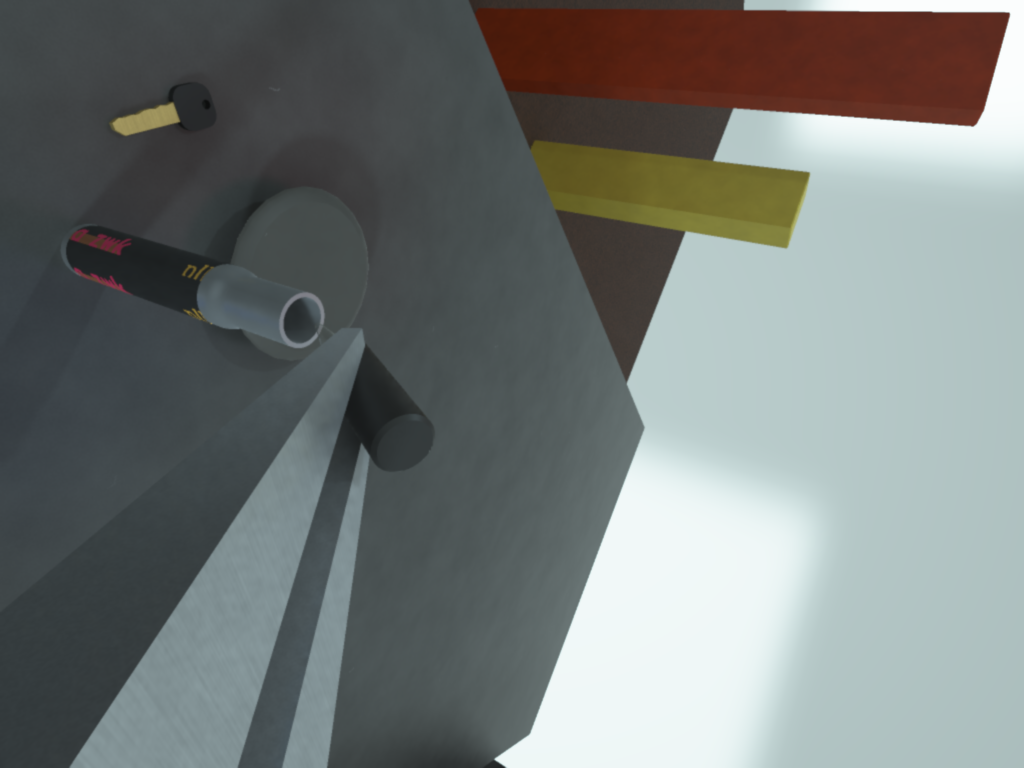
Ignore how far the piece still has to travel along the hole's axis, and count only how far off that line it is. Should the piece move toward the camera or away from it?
away
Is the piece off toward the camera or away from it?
toward
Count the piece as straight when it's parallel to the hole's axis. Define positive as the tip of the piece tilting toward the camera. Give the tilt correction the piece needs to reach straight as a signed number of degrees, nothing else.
23
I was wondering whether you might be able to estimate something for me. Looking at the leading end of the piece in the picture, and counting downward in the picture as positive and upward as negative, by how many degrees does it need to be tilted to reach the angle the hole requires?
+17°
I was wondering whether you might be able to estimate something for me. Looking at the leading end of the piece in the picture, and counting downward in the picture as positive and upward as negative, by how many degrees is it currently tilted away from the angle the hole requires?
-17°
